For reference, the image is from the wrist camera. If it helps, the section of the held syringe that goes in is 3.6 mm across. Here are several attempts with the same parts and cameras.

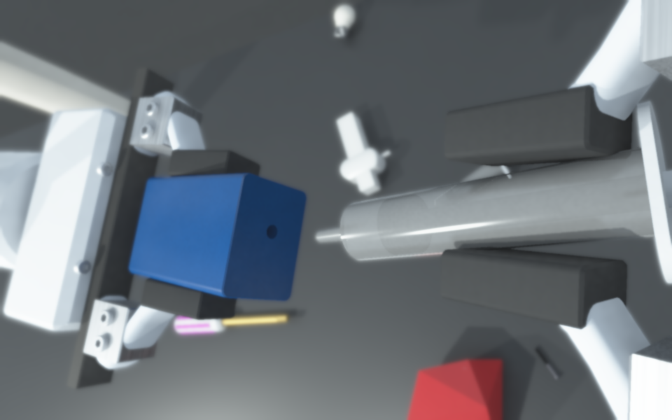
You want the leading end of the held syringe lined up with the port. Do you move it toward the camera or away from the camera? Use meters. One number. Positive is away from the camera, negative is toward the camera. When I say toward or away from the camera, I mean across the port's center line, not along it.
0.0021

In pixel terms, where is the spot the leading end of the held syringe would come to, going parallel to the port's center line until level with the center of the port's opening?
[266, 231]

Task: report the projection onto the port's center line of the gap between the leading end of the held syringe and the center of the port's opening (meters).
0.0200

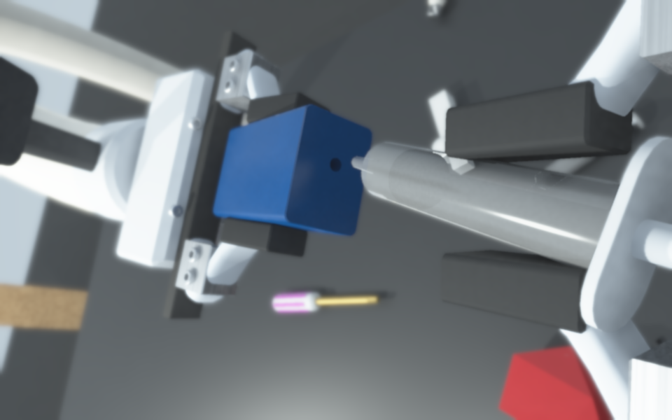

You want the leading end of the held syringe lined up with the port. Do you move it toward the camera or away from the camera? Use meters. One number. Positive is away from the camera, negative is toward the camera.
0.0011

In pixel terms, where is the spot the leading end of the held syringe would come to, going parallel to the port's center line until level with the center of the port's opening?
[332, 164]

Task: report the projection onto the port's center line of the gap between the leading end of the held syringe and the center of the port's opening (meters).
0.0107

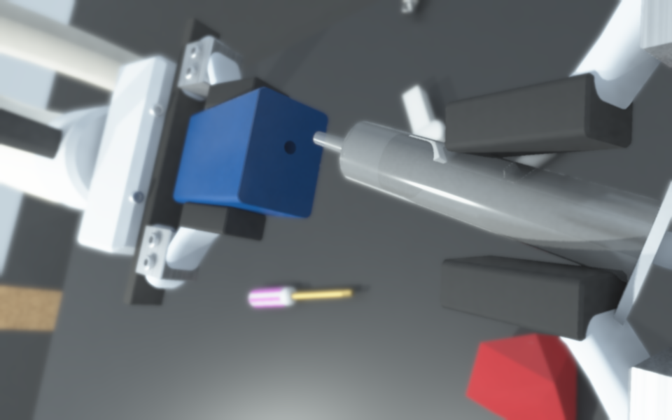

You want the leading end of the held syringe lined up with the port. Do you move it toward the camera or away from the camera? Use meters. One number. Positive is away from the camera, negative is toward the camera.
0.0066

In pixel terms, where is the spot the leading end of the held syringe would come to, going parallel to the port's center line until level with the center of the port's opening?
[269, 146]

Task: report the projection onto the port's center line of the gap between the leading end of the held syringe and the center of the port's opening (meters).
0.0227
